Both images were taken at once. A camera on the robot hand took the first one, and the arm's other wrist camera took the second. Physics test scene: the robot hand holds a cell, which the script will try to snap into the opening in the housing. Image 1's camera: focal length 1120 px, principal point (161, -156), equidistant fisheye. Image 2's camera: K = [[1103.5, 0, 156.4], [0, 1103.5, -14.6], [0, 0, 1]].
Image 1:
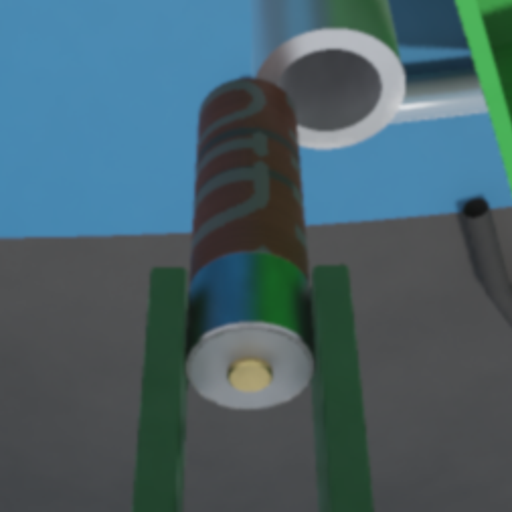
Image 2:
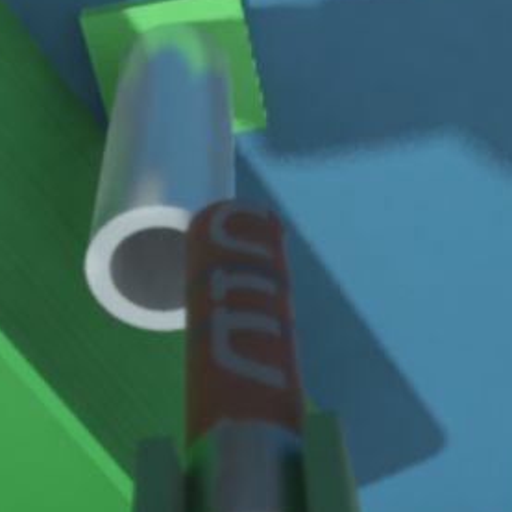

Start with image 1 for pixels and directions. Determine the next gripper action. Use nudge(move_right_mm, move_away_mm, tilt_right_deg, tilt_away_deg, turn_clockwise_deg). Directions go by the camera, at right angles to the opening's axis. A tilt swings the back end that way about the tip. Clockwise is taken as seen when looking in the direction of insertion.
nudge(12.1, -3.1, 0, 5, 0)
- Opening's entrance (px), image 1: (329, 91)
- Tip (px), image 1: (247, 117)
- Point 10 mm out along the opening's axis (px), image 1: (334, 136)
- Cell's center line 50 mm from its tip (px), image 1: (249, 370)
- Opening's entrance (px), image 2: (161, 269)
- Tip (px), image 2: (234, 236)
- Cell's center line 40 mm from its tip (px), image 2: (249, 481)
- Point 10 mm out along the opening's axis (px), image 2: (158, 315)
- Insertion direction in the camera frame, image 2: [0.05, -0.40, 0.92]
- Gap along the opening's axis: 1 mm
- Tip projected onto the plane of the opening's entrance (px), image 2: (234, 233)
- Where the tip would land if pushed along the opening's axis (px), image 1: (247, 114)
